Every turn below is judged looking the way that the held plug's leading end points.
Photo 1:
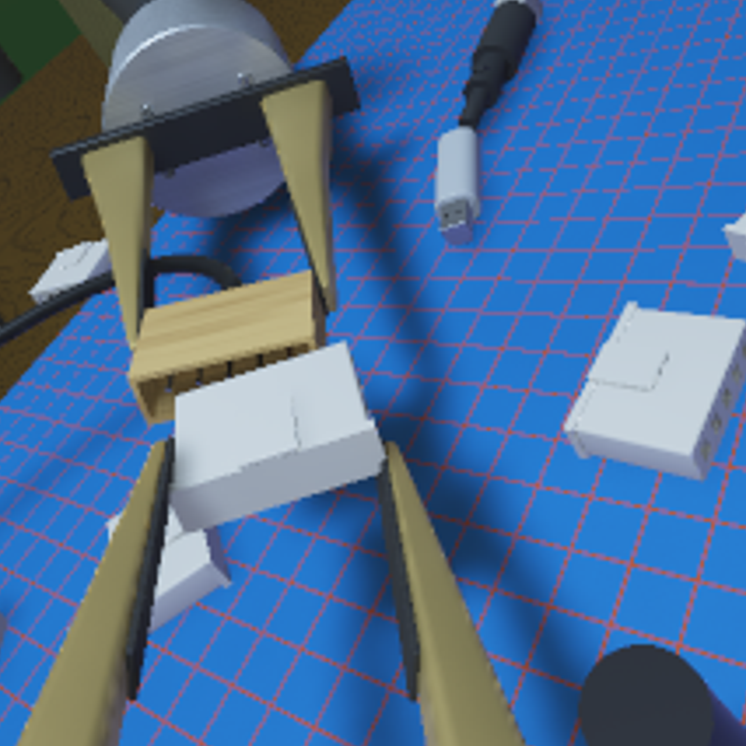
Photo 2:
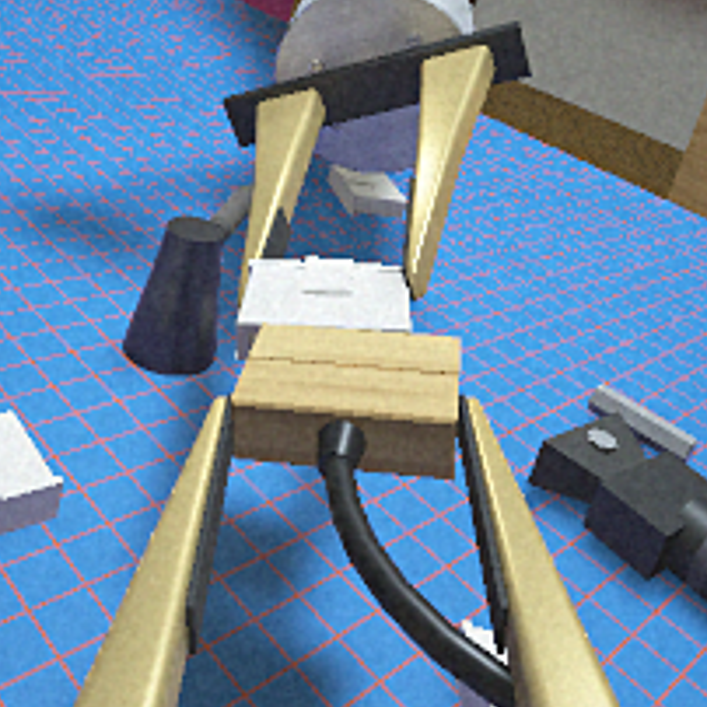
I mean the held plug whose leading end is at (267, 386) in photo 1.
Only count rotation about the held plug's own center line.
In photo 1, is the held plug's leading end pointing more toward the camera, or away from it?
Away
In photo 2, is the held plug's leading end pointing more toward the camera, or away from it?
Toward
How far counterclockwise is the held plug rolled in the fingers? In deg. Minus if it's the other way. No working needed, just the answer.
19
